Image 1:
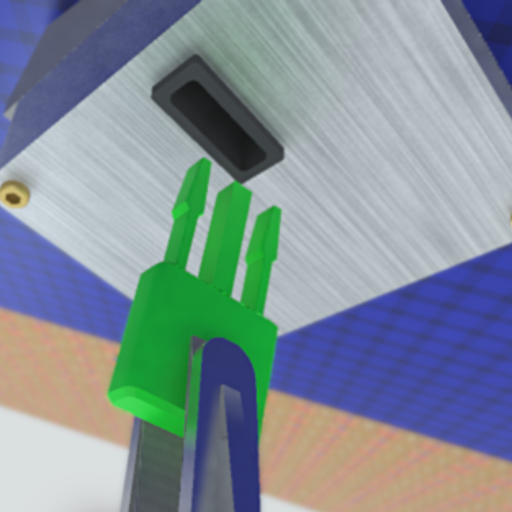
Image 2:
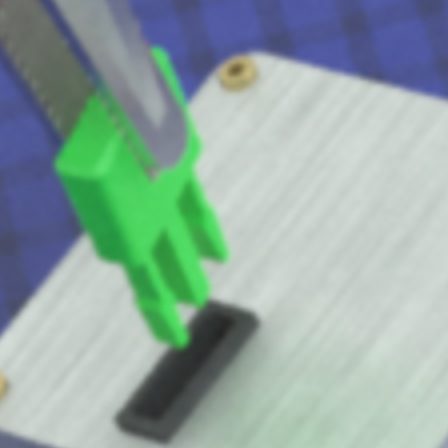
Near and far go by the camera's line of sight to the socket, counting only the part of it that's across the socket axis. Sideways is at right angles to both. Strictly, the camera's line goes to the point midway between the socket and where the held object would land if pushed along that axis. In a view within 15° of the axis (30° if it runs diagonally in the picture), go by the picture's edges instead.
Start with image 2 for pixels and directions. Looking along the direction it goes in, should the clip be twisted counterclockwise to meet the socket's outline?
No.

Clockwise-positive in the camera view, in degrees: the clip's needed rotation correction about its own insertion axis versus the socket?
12°

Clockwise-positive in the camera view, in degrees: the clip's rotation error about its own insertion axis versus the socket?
-12°

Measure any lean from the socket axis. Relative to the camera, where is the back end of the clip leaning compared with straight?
Toward the camera

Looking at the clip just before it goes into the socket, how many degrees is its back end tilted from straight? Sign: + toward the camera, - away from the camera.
+10°

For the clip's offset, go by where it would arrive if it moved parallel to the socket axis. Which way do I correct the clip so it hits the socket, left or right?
left

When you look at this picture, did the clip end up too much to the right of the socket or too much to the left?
right

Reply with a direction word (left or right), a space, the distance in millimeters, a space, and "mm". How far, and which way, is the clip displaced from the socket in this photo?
right 6 mm

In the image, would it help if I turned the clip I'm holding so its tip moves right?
Yes

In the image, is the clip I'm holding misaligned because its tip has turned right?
No

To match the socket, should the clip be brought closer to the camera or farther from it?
Closer

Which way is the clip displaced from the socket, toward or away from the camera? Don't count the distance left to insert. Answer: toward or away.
away

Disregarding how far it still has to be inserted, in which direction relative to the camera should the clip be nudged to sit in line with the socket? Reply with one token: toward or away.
toward
